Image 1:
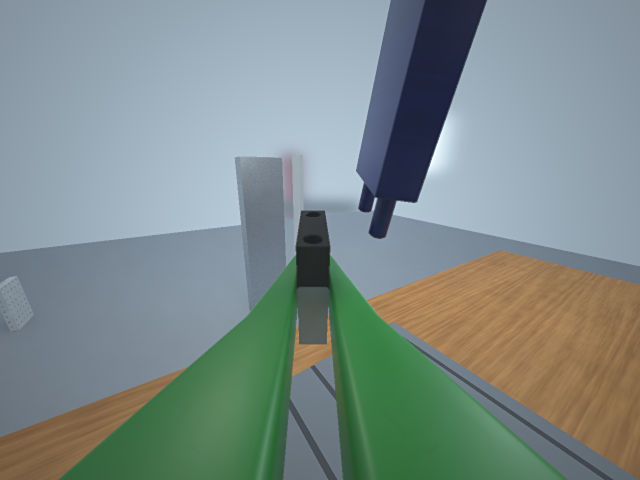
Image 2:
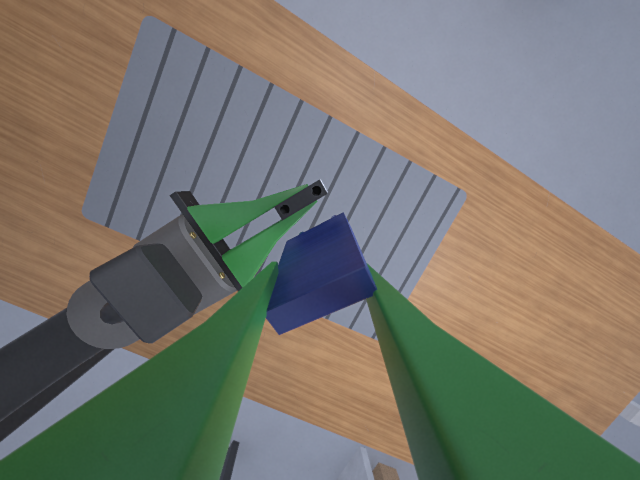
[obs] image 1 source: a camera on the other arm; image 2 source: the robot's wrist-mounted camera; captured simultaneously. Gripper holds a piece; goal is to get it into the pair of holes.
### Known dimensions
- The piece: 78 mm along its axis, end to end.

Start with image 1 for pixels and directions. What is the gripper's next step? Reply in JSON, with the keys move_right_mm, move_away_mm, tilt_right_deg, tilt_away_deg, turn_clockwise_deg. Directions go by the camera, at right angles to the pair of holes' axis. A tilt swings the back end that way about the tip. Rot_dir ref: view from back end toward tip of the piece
{"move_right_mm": -20.1, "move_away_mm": -4.3, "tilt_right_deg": -7, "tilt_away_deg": 1, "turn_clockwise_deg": -2}
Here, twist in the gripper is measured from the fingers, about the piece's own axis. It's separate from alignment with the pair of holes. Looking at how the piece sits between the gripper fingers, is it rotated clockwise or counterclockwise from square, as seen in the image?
Counterclockwise
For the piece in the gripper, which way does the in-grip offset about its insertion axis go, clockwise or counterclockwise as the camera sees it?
counterclockwise
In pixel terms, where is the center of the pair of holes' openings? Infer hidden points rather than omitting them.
(313,225)
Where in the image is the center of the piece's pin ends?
(369,221)
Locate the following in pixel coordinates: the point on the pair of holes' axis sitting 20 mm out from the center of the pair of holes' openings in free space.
(313,166)
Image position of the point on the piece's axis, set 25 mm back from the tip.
(388,147)
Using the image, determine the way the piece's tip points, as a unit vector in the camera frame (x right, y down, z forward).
[-0.12, 0.88, 0.46]
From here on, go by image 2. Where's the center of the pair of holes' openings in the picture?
(300,200)
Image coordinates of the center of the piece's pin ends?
(318,227)
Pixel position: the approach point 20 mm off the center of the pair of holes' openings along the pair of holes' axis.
(296,203)
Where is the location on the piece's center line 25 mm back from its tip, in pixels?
(318,241)
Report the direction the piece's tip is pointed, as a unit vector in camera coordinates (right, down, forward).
[0.02, -0.37, 0.93]
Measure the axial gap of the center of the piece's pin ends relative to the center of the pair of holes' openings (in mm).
0.7
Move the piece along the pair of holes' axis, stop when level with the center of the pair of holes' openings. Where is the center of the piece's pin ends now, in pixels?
(318,227)
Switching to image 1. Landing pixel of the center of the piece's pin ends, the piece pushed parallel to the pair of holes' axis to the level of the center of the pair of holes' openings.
(369,223)
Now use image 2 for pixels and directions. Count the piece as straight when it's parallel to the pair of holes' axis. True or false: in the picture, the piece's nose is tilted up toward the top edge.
True
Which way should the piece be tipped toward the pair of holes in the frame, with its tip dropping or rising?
dropping
